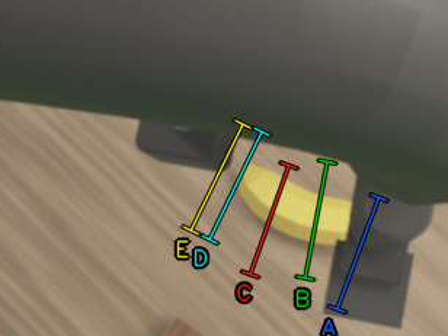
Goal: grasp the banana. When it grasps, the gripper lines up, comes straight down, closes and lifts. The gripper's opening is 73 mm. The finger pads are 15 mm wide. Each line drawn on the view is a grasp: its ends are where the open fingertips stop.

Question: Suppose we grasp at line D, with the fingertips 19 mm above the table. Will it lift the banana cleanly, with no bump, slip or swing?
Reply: No.
